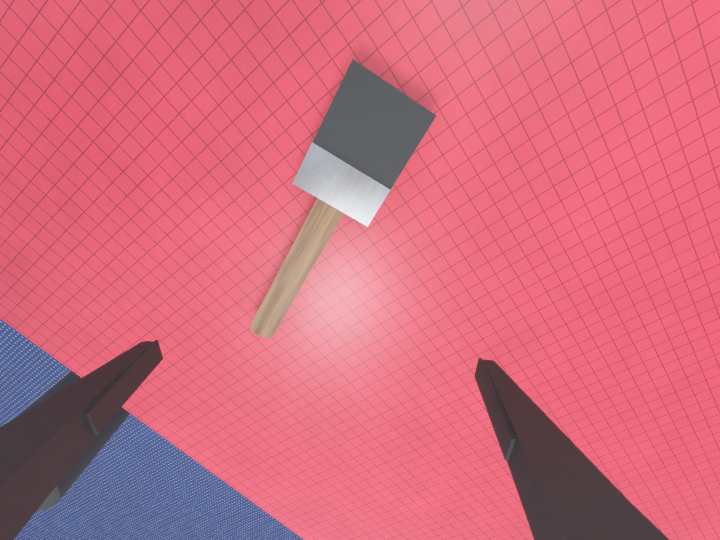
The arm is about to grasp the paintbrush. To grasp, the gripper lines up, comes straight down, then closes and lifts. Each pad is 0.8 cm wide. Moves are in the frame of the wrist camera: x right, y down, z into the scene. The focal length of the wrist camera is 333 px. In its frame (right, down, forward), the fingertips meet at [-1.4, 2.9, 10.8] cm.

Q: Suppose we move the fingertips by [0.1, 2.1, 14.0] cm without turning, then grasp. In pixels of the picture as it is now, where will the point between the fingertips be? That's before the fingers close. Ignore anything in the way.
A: [342, 336]

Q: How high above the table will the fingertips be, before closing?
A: 0.5 cm

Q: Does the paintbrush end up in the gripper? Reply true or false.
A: false
